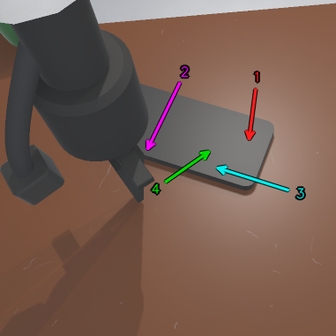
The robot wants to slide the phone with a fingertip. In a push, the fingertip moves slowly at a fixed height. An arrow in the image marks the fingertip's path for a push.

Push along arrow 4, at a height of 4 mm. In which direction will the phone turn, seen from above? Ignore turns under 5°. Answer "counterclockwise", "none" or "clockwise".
counterclockwise
